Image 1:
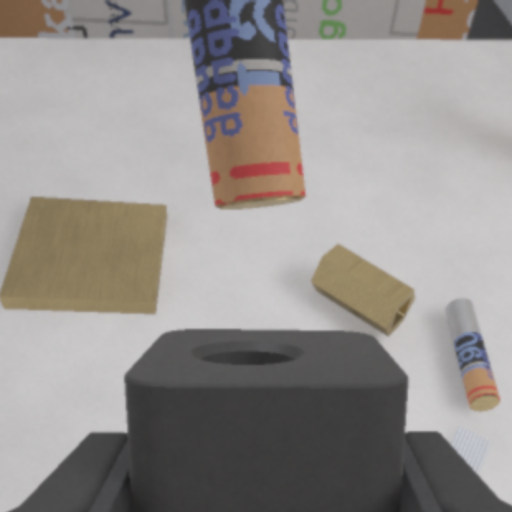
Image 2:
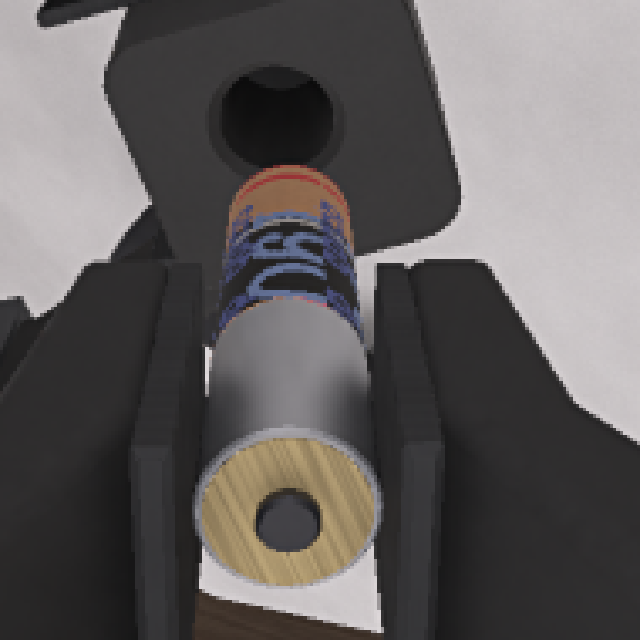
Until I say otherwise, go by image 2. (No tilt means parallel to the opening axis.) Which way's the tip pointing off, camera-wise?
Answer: Away from the camera.
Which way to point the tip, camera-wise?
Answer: Toward the camera.
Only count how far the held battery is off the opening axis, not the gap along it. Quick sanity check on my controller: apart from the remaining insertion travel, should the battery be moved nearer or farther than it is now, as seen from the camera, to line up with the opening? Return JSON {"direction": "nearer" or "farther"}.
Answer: {"direction": "nearer"}
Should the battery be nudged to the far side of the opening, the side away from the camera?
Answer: No
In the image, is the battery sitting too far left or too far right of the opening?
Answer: Right
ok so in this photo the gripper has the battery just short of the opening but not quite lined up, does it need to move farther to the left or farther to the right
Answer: farther to the left
